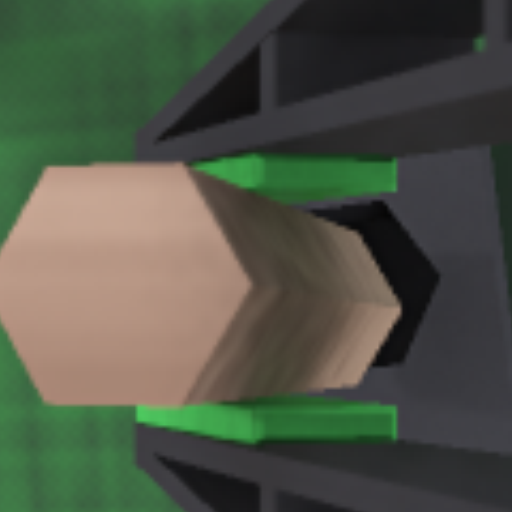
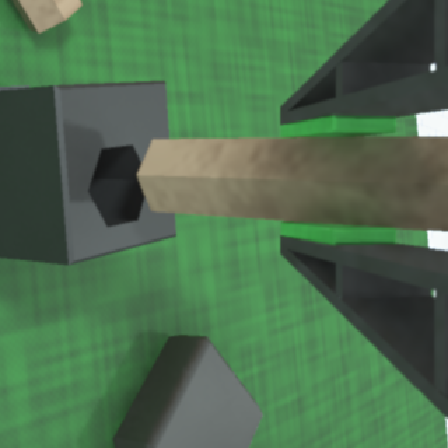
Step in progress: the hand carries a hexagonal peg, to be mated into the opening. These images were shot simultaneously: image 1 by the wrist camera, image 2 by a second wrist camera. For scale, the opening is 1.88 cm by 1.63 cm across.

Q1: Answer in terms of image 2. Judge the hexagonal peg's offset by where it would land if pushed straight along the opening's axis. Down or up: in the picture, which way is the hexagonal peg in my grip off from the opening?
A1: up
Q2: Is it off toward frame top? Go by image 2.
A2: Yes
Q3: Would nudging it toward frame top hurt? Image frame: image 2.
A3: Yes
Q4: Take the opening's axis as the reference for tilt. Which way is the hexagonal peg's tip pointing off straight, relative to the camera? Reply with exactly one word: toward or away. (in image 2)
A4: away
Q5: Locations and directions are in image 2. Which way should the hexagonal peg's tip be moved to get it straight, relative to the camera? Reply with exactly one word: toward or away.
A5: toward
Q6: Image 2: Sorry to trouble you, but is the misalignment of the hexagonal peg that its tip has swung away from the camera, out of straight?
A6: Yes
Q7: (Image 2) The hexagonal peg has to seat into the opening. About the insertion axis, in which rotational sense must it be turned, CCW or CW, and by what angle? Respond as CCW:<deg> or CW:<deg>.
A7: CCW:7
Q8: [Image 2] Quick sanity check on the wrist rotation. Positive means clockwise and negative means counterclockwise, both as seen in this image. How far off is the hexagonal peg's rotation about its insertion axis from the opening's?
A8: 7°
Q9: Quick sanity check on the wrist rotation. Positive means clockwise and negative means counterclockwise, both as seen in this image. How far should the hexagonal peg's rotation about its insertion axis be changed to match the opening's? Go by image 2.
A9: -7°
